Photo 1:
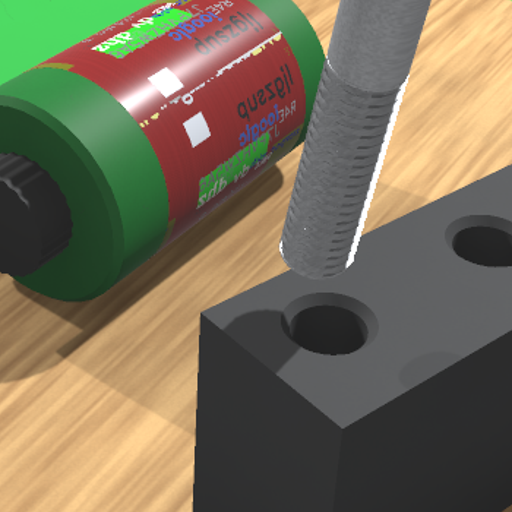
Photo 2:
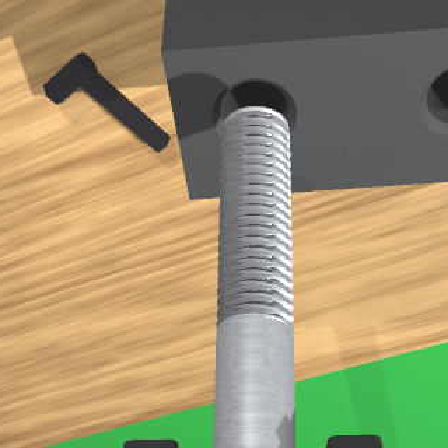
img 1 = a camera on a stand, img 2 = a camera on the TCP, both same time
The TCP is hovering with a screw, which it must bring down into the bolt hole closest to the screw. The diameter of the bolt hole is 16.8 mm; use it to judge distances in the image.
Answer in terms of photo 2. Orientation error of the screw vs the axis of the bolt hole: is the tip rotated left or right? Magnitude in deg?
Right, 1°
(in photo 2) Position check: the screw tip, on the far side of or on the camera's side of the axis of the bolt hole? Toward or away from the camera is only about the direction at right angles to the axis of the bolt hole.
Camera's side
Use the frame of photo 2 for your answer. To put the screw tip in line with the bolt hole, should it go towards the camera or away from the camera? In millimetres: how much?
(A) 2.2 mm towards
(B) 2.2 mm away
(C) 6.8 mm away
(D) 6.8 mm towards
C
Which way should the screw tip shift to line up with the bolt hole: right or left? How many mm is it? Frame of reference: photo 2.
Left, 0.2 mm
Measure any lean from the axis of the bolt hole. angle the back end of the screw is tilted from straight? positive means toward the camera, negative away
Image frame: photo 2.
-12°
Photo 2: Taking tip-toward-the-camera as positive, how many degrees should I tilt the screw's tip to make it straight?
-12 degrees
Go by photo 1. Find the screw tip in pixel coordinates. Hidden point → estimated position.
(315, 253)
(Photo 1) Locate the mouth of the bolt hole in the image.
(329, 322)
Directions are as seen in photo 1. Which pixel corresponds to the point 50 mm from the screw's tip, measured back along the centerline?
(366, 70)
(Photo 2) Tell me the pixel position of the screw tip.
(255, 128)
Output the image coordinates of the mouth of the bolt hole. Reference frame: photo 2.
(254, 116)
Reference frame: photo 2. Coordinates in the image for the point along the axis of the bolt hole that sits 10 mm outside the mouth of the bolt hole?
(254, 142)
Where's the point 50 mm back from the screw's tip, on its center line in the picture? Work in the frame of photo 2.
(254, 325)
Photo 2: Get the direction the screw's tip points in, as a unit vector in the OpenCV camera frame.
[0.00, -0.92, 0.40]
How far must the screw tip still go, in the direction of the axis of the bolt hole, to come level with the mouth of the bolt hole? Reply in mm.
13.9 mm
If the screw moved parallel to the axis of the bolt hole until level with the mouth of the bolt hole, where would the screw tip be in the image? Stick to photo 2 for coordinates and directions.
(254, 91)
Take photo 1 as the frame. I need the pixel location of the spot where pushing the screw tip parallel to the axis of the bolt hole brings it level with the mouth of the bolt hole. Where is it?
(310, 305)
